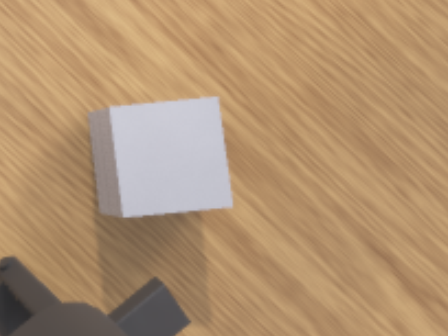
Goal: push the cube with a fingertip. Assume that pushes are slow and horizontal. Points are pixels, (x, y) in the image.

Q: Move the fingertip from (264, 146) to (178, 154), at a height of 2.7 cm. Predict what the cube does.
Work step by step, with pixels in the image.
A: In the image, it goes mostly left.
The center of mass is at (156, 157). Projected to the push's height, it's at (162, 157).
The push's line passes through the center of mass.
Pushing left, through the center of mass, slides it with almost no turn.
Answer: It slides along with almost no turn.
